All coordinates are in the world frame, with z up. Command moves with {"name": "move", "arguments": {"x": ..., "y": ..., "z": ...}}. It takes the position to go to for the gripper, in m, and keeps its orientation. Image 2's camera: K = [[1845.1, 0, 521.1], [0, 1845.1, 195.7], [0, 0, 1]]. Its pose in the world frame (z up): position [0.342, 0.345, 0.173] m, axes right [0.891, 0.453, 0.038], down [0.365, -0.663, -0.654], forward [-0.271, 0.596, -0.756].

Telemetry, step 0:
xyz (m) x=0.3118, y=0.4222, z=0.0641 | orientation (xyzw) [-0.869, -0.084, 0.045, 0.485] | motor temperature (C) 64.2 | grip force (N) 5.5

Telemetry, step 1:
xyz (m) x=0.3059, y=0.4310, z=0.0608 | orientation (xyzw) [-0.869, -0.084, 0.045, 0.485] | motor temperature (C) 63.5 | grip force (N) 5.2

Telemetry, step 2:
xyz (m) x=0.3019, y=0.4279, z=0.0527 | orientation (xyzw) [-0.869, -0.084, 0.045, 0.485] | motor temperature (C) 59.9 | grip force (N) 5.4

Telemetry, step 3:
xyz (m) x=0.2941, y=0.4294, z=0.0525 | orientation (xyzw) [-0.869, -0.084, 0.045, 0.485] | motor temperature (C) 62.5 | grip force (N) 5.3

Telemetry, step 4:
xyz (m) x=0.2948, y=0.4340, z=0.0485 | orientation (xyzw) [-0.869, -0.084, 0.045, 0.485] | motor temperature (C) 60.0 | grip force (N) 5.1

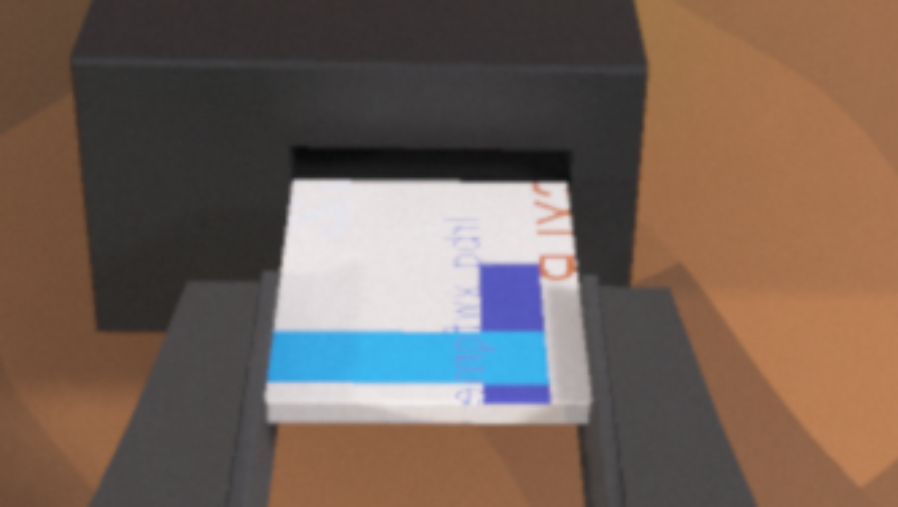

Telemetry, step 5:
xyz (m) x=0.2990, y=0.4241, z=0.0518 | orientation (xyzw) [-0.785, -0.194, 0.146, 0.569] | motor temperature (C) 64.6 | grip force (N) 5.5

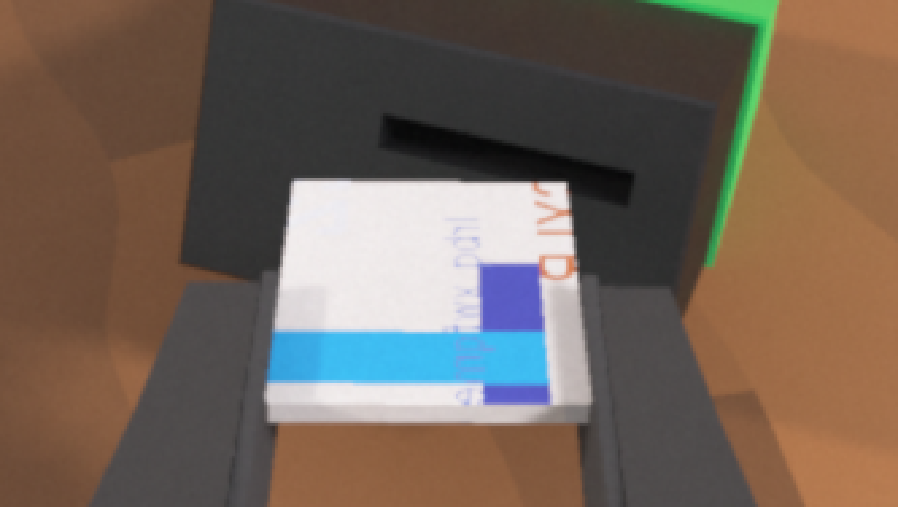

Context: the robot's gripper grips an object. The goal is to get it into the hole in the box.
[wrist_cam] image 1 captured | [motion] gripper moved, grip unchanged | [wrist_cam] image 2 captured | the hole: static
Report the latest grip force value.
5.5 N
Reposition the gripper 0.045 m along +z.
{"name": "move", "arguments": {"x": 0.2990, "y": 0.4241, "z": 0.0968}}
